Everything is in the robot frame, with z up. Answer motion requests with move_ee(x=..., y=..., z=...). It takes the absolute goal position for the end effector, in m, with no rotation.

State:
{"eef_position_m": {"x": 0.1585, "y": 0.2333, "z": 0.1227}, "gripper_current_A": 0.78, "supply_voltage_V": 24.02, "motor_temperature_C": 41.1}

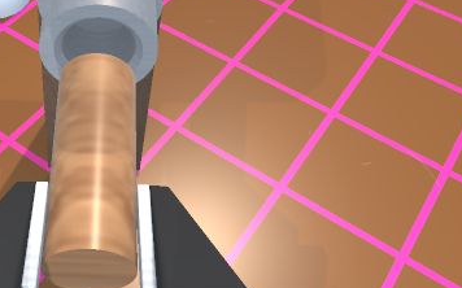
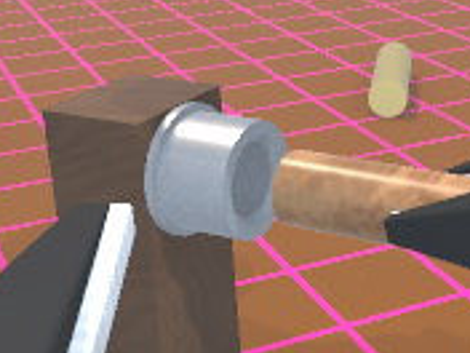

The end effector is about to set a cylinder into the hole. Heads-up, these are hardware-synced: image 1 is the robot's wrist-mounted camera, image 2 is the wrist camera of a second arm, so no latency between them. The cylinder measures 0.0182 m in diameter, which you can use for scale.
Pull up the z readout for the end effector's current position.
0.1227 m
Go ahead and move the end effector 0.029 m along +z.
move_ee(x=0.1585, y=0.2333, z=0.1517)
